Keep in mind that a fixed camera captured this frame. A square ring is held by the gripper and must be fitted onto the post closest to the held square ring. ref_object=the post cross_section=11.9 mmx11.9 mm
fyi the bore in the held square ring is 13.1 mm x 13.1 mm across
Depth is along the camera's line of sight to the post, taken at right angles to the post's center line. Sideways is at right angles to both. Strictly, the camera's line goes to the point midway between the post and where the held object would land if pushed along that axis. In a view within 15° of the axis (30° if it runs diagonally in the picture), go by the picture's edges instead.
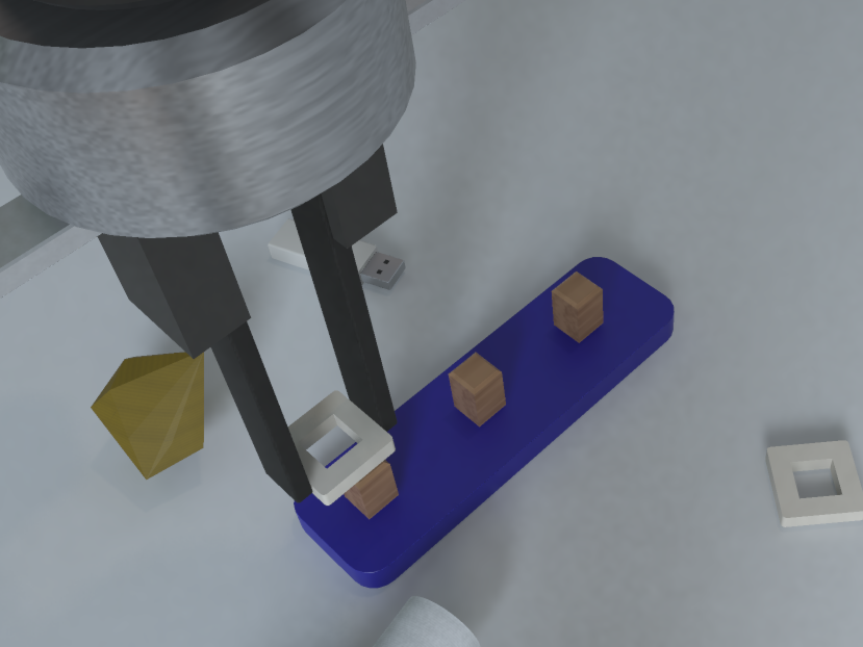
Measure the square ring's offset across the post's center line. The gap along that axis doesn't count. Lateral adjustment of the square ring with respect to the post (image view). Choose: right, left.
Right

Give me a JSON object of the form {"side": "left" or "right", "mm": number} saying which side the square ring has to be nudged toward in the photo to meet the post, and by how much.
{"side": "right", "mm": 6.4}

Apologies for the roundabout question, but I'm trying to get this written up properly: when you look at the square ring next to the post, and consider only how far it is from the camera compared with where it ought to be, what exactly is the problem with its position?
It's too close to the camera
